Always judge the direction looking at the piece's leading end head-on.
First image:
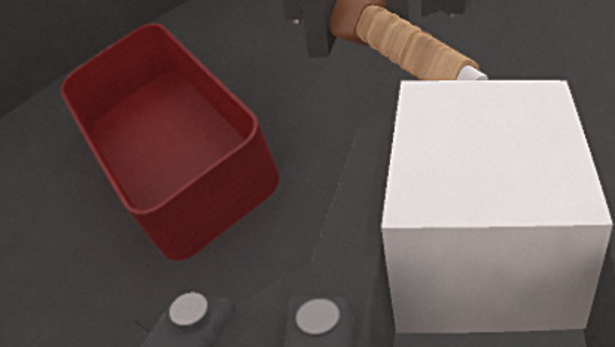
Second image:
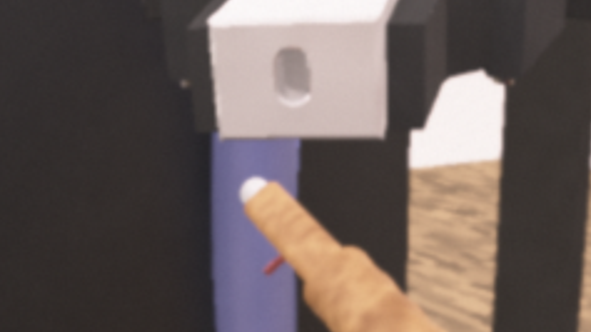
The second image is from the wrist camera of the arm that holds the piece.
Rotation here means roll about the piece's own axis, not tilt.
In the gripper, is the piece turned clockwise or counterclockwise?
clockwise
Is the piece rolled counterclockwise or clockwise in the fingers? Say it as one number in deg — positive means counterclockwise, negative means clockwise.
-30
